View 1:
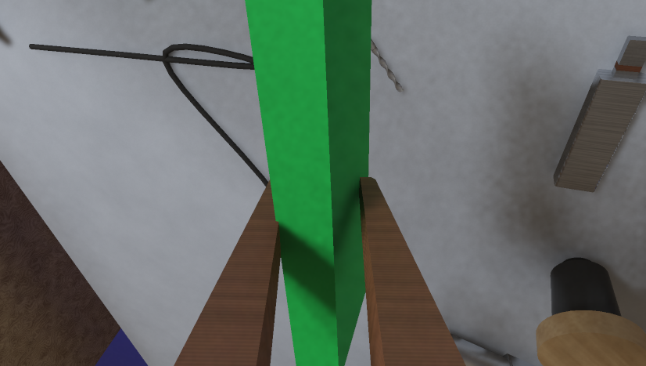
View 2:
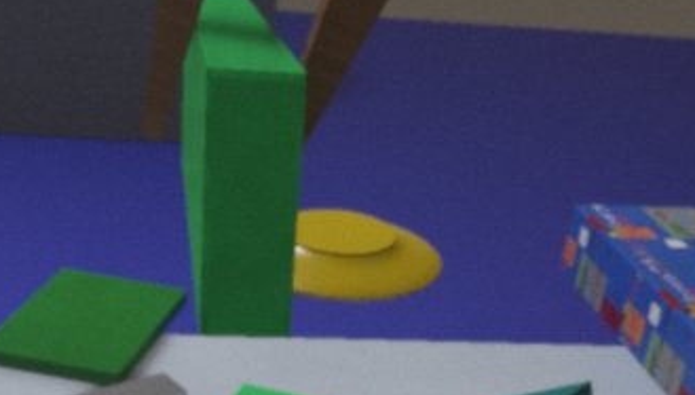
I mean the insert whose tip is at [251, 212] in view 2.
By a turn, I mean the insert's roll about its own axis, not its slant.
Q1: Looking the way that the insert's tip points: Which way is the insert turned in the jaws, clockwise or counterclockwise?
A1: Clockwise

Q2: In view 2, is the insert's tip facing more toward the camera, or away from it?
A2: Toward

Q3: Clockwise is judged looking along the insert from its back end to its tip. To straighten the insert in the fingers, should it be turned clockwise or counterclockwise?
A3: Counterclockwise

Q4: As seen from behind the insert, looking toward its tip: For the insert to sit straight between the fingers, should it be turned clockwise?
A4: No
